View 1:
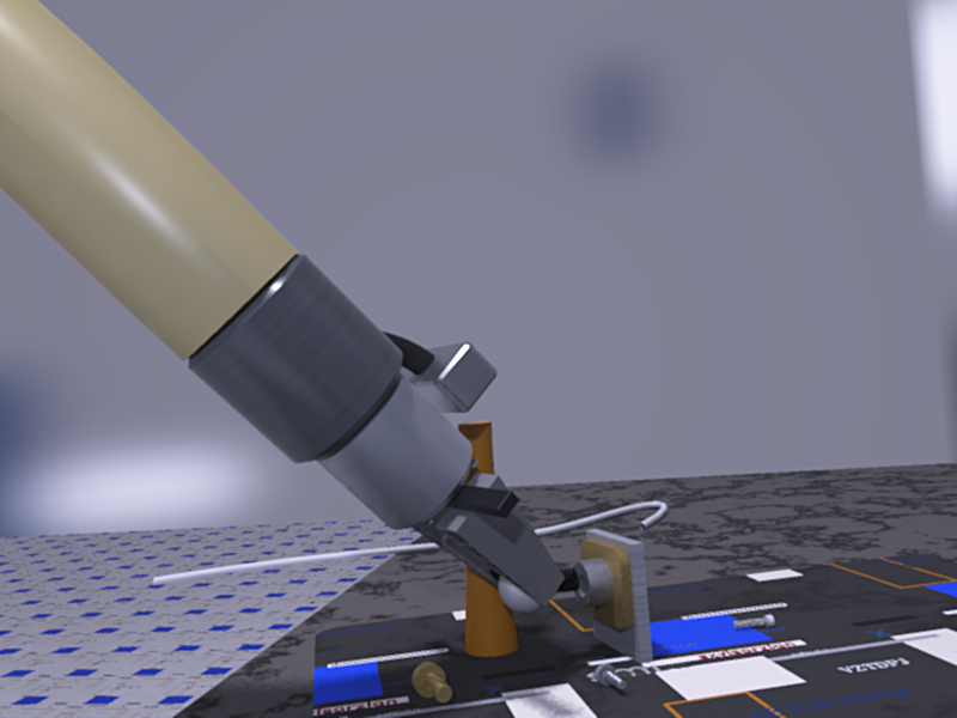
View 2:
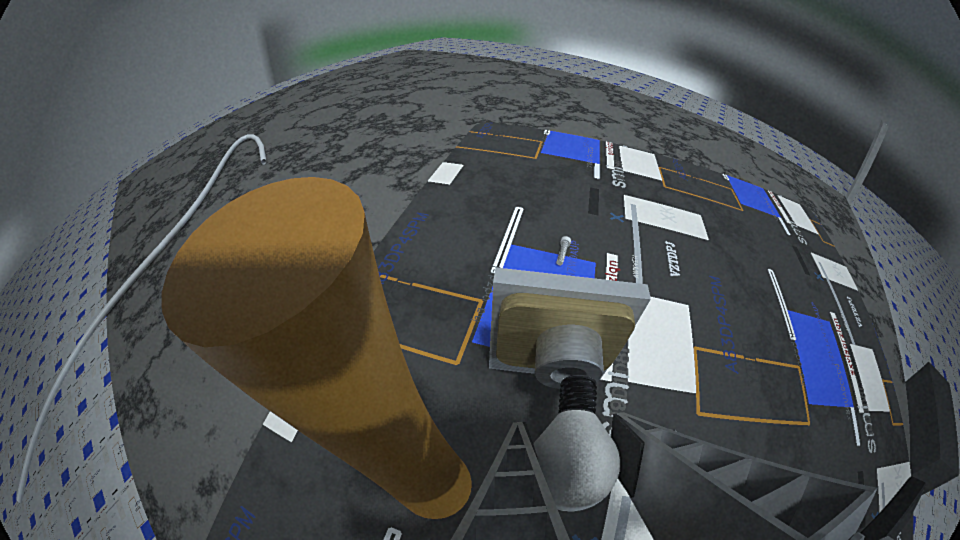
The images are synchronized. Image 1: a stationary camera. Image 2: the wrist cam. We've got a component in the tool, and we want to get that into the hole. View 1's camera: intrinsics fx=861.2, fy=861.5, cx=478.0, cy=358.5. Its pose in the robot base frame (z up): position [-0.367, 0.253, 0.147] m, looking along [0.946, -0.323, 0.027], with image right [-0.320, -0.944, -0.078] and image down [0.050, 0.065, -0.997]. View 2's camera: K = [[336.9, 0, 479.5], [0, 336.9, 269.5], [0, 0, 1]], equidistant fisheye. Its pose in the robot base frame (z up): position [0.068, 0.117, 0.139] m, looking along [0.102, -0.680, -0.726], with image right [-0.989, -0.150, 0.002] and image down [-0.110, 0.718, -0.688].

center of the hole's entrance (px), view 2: [569, 375]
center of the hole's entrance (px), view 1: [580, 584]
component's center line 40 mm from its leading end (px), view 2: [568, 508]
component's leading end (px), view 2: [578, 382]
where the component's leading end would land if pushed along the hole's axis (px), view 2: [578, 371]
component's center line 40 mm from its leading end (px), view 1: [501, 589]
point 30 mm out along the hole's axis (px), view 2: [565, 463]

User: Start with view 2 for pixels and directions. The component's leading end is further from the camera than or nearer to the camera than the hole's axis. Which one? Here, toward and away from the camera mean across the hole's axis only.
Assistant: nearer

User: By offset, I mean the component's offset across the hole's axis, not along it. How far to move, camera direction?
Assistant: 3.1 mm away from the camera.

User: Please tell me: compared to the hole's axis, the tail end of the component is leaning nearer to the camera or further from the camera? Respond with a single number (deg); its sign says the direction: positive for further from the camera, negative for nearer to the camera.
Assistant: -1.4
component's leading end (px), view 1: [575, 579]
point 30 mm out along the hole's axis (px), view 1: [527, 593]
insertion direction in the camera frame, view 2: [0.15, -0.72, 0.68]
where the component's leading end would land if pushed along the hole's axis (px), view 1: [582, 578]
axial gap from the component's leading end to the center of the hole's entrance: 4.0 mm

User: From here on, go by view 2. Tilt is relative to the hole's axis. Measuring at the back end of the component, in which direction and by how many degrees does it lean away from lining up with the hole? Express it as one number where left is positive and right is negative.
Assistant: +2.1°

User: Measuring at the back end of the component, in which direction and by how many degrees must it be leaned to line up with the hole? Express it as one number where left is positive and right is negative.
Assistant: -2.1°
